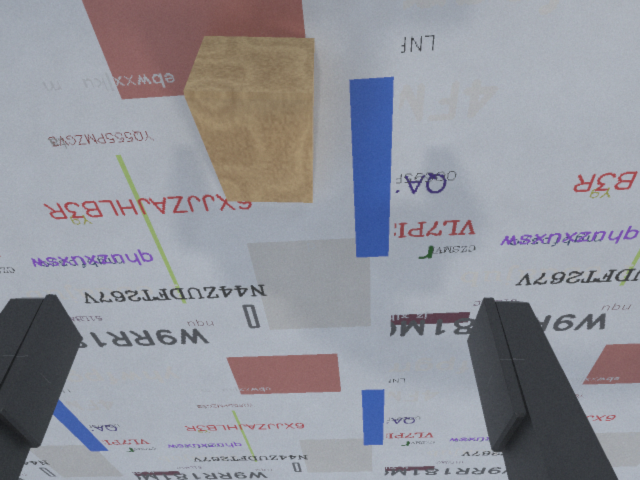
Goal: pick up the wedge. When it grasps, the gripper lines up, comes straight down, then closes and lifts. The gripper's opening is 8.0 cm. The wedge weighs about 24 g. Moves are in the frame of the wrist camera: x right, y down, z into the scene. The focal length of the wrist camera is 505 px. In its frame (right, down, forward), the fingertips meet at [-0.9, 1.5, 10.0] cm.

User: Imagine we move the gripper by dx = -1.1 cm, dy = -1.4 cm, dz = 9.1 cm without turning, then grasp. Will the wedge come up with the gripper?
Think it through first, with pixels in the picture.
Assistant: Open fingertips: [161, 242] and [372, 244]
Their height above the table: 2.1 cm
Way in: clear.
Between the pads: nothing. They close 1.7 cm short of it.
Answer: No

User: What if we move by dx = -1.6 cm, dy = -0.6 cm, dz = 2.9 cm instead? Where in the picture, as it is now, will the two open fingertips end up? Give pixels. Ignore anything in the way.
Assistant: [65, 274] and [377, 276]

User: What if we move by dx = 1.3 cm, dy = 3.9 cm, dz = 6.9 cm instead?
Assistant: [211, 401] and [449, 403]
